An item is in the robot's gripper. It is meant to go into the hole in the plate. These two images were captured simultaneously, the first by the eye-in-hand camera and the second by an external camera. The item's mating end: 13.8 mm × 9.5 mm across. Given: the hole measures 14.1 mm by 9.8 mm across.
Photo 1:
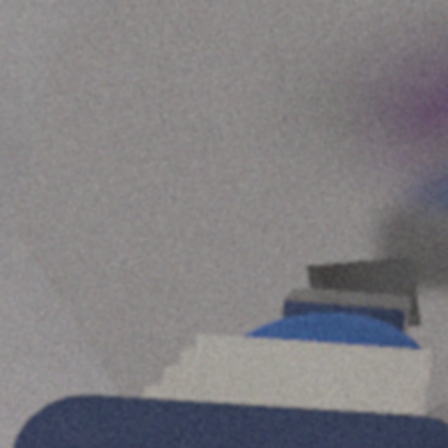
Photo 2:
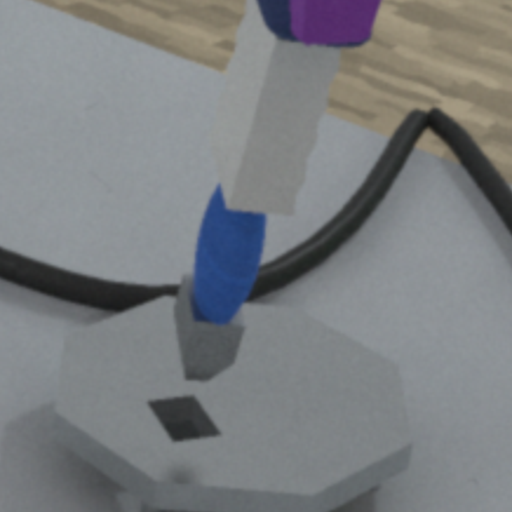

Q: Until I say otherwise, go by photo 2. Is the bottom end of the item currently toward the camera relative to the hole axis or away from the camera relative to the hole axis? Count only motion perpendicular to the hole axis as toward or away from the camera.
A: Toward
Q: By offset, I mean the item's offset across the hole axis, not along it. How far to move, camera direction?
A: 1.7 mm away from the camera.
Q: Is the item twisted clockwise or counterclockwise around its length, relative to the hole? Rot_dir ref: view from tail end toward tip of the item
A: Clockwise
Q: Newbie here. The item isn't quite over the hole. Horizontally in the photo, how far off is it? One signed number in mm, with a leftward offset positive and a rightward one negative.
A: -0.9 mm
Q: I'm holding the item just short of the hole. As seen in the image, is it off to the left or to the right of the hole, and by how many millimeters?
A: To the right, 0.9 mm
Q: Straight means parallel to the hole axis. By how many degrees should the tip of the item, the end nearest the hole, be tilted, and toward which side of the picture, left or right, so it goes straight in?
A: 8° to the right
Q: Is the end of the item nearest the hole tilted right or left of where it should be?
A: left
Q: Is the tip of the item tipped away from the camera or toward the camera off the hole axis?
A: Away
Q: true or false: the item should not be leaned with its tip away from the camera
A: true
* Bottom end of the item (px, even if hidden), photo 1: [355, 318]
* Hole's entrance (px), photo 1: [364, 296]
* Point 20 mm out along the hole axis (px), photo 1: [320, 339]
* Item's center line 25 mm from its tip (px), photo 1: [332, 360]
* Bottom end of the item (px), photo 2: [193, 369]
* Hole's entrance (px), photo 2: [183, 418]
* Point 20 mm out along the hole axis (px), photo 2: [194, 323]
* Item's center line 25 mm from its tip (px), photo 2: [225, 260]
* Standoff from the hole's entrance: 11.4 mm
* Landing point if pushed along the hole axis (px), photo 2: [187, 423]
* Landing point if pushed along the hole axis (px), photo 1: [378, 294]
